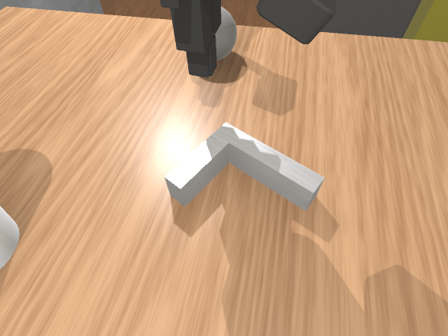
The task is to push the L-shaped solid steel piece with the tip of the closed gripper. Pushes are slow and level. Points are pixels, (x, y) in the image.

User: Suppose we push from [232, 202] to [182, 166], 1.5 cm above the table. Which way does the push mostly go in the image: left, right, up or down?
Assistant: left

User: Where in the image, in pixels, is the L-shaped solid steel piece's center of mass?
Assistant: [239, 166]

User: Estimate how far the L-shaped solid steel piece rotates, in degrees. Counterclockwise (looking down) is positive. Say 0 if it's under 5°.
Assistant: -25
